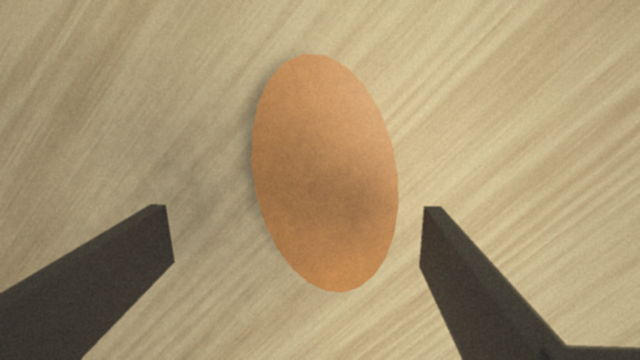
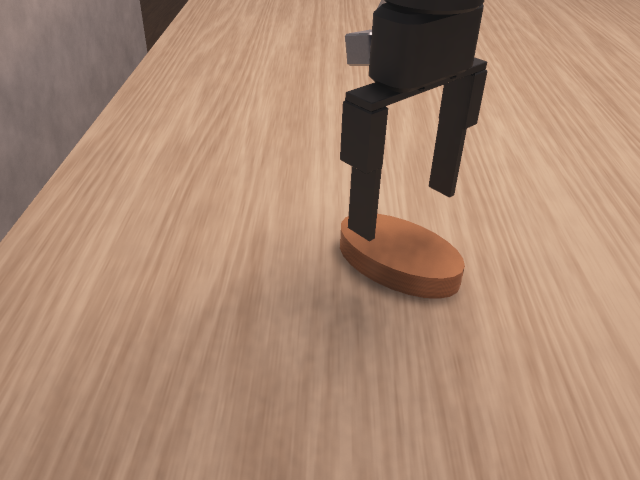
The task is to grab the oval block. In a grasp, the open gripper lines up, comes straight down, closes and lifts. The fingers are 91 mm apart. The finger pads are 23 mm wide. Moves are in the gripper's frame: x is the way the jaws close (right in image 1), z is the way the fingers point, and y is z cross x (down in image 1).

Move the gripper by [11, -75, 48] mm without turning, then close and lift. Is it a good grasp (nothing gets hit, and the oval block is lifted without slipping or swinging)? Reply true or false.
false

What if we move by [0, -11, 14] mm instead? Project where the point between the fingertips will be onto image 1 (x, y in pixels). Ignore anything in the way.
[296, 193]

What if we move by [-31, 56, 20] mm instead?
[240, 321]

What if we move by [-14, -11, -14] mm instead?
[242, 219]

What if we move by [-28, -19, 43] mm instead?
[246, 158]
